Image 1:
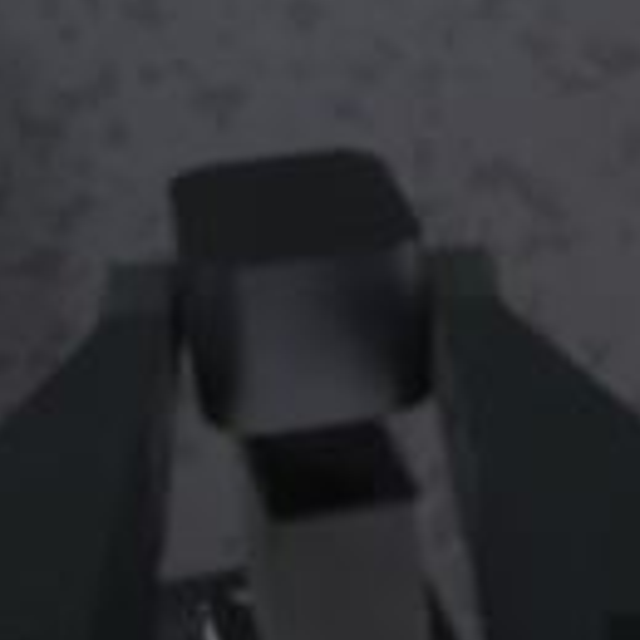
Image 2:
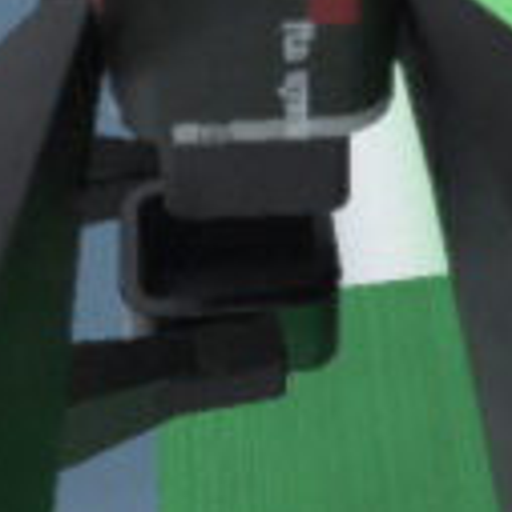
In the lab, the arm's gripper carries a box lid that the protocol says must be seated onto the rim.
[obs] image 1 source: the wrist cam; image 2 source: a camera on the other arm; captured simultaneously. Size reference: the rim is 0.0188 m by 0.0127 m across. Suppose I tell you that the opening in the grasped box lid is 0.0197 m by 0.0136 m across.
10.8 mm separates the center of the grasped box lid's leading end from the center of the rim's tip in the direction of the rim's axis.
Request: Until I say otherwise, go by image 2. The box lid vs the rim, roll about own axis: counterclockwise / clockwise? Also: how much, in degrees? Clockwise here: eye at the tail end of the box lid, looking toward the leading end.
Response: 3° clockwise
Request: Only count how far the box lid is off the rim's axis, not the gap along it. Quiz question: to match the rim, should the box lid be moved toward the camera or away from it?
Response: Away from it
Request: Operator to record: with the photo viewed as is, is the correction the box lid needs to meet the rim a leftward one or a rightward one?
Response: Rightward
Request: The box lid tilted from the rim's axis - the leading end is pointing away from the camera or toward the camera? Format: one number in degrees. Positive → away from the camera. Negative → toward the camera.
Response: 2
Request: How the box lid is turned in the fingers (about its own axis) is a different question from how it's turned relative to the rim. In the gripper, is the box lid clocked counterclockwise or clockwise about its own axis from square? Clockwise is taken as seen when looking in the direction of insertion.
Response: counterclockwise
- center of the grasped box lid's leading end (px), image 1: (302, 358)
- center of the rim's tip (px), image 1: (323, 456)
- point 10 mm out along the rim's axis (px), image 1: (316, 347)
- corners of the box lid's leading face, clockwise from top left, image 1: (180, 314), (382, 286), (446, 410), (205, 445)
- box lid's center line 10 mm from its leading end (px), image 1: (291, 241)
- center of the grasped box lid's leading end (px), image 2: (227, 238)
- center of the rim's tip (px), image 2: (255, 163)
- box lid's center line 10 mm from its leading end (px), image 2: (231, 290)
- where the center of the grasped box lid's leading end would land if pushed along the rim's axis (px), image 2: (222, 179)
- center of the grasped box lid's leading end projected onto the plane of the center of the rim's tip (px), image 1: (310, 480)
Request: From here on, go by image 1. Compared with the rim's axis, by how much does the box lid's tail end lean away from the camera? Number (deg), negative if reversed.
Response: 0
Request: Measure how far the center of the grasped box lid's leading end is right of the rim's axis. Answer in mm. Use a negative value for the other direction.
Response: -1.2
